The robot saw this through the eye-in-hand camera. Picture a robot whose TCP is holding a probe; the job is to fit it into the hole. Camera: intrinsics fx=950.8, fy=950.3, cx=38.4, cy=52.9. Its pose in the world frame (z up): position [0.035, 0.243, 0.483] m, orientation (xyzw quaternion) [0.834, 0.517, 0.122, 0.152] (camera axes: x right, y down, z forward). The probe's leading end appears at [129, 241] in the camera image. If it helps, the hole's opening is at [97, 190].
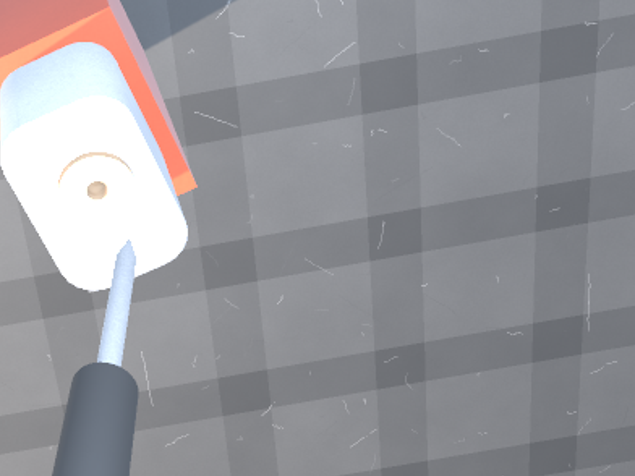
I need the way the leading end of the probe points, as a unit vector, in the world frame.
[0.10, 0.20, -0.98]
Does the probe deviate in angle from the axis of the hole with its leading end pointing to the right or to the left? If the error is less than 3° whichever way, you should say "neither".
Right
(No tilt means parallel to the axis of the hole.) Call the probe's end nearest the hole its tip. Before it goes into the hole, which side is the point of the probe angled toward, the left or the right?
It's angled toward the right.
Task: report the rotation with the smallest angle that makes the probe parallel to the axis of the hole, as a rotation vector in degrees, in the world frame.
[-11, 6, 0]
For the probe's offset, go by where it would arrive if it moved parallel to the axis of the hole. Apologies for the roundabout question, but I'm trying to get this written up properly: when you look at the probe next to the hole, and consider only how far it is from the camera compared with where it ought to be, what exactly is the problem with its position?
It's too close to the camera
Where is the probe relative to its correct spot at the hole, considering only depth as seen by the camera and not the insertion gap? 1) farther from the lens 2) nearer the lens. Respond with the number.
2
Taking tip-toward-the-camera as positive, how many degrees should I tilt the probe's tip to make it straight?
3.0 degrees
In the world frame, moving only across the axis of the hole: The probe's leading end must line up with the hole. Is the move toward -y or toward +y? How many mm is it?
-y, 4 mm
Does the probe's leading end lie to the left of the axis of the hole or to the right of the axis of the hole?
Right
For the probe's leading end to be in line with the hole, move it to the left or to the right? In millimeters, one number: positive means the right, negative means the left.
-4
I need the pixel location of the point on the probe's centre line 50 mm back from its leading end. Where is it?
[94, 450]
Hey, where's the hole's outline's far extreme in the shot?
[99, 199]
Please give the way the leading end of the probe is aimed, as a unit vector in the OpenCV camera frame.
[0.18, -0.37, 0.91]
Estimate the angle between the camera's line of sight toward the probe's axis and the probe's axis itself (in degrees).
33.2°
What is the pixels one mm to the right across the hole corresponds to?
5.0
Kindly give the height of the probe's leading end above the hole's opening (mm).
21 mm
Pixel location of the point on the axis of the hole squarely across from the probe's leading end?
[109, 251]
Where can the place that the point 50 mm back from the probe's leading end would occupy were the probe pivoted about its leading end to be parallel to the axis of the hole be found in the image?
[180, 456]
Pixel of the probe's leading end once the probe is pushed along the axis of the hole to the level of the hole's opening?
[114, 181]
